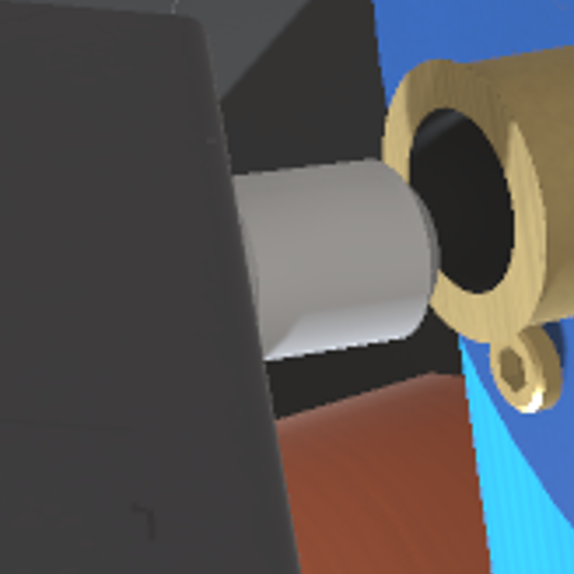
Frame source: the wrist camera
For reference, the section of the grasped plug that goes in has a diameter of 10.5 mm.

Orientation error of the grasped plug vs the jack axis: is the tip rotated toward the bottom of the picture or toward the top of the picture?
Down
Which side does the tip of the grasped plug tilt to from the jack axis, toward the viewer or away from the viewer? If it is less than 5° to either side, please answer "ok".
ok
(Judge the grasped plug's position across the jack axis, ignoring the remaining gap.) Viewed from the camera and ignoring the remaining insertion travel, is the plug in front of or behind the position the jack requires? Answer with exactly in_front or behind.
behind
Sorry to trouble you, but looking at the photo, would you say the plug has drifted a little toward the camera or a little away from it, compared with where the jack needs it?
away
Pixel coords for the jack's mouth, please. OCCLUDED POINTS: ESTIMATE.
(459,200)
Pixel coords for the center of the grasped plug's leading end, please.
(404,245)
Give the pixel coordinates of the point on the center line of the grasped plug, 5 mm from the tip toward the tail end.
(330,255)
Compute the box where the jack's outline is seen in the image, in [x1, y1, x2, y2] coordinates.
[409, 107, 515, 293]
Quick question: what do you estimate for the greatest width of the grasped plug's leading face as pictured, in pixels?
126 px
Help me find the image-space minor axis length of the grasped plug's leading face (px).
64 px
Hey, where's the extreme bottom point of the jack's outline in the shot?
(482,293)
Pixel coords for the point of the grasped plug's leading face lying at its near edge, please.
(437,239)
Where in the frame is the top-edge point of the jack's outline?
(437,108)
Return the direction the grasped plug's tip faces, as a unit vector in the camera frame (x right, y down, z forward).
[0.94, -0.06, 0.35]
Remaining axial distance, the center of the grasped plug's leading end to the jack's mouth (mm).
3 mm
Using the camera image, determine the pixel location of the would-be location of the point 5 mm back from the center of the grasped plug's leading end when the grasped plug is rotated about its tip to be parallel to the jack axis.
(330,260)
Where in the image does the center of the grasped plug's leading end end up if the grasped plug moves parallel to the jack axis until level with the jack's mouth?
(445,236)
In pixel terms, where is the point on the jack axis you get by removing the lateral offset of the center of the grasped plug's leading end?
(417,208)
